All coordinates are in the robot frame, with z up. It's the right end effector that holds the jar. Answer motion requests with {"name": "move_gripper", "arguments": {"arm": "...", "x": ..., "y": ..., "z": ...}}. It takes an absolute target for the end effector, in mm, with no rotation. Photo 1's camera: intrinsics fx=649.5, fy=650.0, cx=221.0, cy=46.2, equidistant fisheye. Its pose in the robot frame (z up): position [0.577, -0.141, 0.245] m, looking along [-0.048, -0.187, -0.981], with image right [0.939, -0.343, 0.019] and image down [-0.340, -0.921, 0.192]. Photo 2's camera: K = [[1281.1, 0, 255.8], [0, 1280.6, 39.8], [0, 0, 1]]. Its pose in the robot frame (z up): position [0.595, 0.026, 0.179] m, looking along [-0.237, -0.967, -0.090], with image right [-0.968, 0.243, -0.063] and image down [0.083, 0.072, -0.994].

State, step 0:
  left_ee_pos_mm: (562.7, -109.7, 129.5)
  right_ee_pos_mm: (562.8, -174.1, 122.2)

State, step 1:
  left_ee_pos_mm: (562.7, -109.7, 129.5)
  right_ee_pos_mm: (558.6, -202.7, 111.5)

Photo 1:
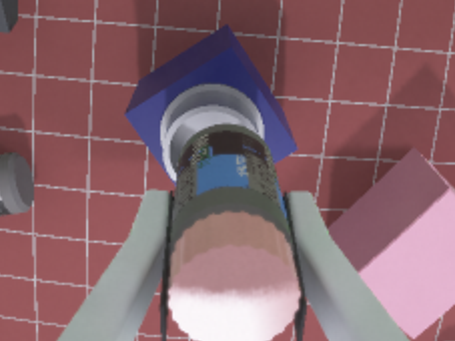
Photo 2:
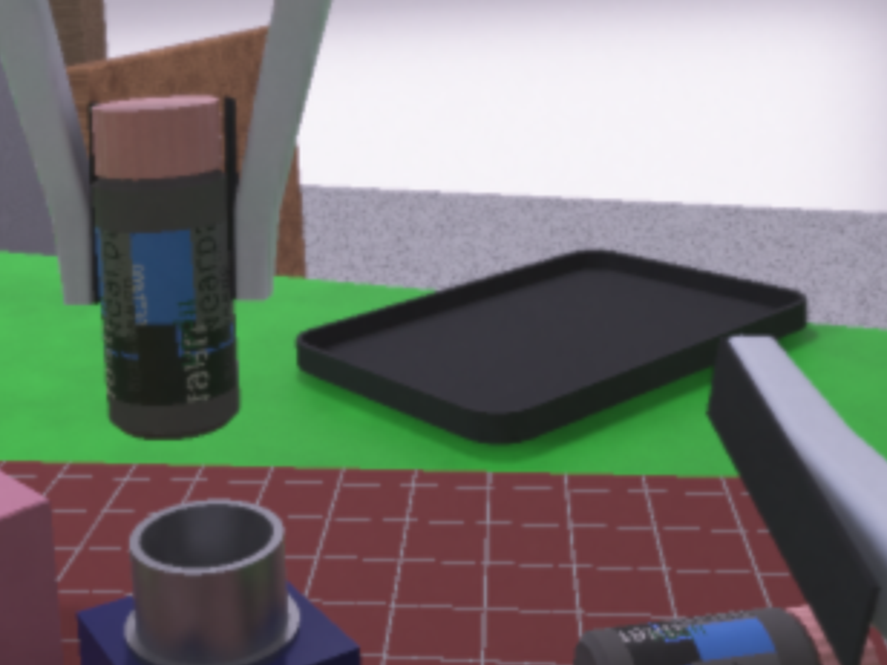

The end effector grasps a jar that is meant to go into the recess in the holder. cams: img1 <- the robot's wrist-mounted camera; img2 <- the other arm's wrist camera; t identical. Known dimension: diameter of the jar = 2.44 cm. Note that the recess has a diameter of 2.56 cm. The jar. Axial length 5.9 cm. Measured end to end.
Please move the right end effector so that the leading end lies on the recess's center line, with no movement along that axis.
{"name": "move_gripper", "arguments": {"arm": "right", "x": 553.6, "y": -207.1, "z": 111.5}}
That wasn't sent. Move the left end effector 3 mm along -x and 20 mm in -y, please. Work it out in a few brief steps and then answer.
Now at (562.7, -109.7, 129.5)
Move by (-3.0, -20.0, 0.0)
x: 562.7 - 3.0 = 559.7
y: -109.7 - 20.0 = -129.7
z: 129.5 + 0.0 = 129.5
Answer: {"name": "move_gripper", "arguments": {"arm": "left", "x": 559.7, "y": -129.7, "z": 129.5}}
